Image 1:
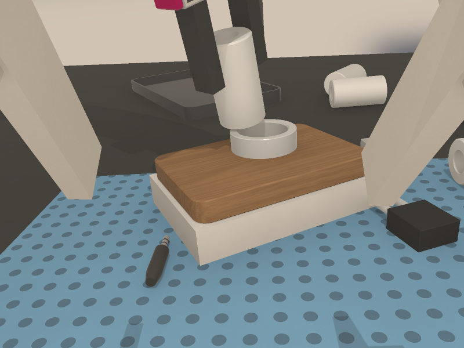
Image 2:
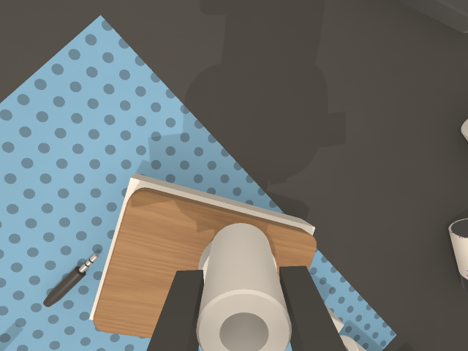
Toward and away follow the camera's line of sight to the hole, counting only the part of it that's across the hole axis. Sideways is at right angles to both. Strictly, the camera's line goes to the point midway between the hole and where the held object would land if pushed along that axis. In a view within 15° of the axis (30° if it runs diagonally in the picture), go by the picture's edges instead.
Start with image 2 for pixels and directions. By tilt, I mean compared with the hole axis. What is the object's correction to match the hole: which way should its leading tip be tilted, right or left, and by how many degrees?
Left, 14 degrees
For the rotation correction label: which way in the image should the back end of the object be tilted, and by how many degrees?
Right, 14°
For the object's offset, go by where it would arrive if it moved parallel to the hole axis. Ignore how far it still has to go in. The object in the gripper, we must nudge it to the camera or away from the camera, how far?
Away from the camera, 15.9 mm.
